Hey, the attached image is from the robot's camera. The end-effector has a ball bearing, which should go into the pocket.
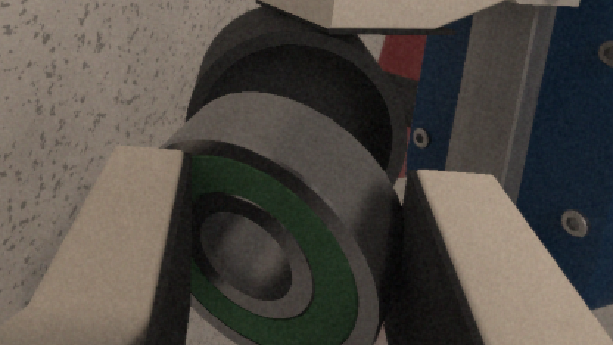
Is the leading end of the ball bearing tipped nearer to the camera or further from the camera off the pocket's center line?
nearer
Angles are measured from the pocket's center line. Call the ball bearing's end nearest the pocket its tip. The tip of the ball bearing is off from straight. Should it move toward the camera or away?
away
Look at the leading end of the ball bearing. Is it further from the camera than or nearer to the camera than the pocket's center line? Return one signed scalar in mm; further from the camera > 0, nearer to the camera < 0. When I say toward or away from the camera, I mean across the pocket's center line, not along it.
-0.9
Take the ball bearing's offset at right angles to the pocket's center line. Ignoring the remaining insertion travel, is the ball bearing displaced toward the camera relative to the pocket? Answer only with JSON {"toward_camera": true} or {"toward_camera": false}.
{"toward_camera": true}
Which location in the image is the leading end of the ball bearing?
(282, 200)
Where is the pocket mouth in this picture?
(293, 137)
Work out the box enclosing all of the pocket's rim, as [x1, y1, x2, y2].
[198, 44, 392, 225]
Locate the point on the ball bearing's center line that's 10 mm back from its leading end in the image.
(246, 253)
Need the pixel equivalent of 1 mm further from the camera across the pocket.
5.7
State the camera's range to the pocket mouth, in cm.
10.0 cm
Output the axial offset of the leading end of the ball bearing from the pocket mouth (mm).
21.0 mm
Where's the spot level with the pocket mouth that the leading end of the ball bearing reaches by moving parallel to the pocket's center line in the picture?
(276, 133)
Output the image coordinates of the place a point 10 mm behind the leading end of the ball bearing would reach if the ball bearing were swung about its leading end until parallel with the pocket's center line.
(286, 247)
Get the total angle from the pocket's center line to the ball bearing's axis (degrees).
29.5°
